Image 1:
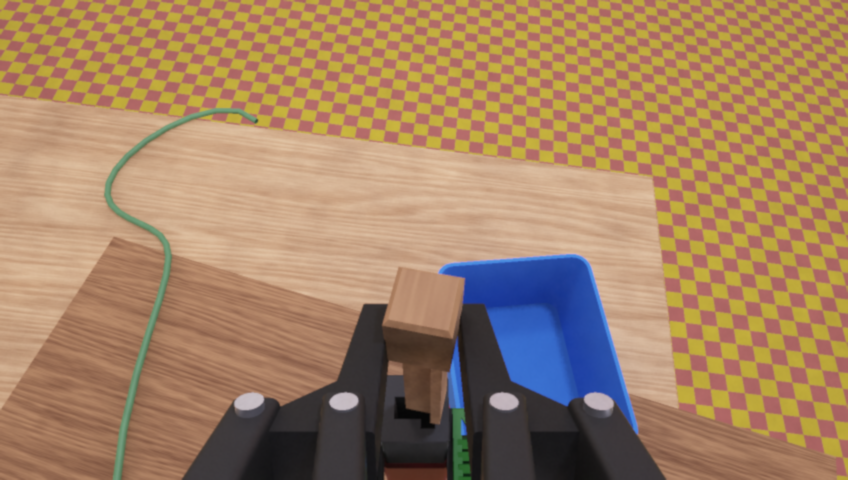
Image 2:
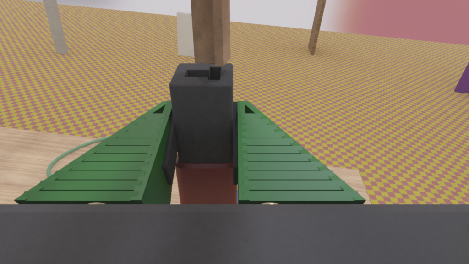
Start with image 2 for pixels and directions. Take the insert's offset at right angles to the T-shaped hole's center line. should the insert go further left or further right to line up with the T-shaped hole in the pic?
further left

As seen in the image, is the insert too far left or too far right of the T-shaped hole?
Too far right

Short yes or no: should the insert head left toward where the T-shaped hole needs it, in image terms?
Yes

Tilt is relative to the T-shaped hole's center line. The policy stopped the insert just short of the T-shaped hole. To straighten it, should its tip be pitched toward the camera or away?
Its tip should be pitched away from the camera.
